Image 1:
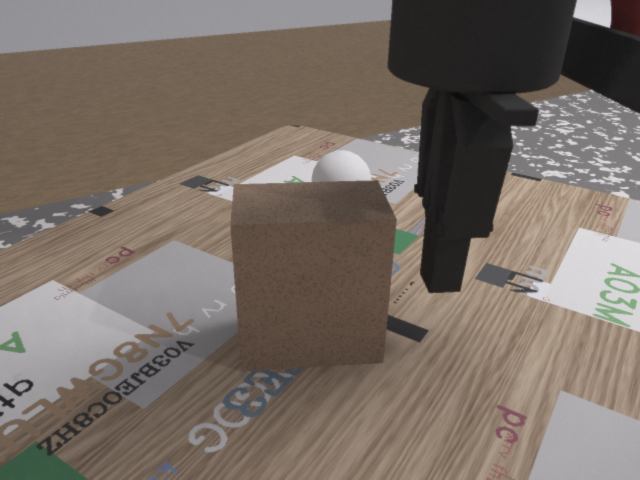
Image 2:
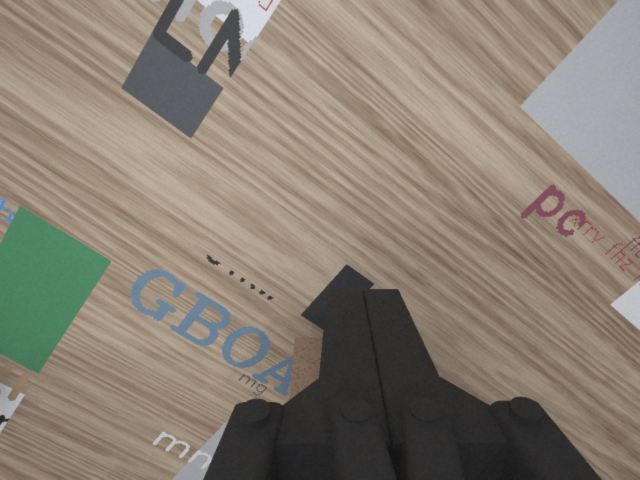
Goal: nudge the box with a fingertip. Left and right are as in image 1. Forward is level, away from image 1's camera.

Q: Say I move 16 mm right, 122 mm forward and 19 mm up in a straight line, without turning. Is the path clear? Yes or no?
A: Yes
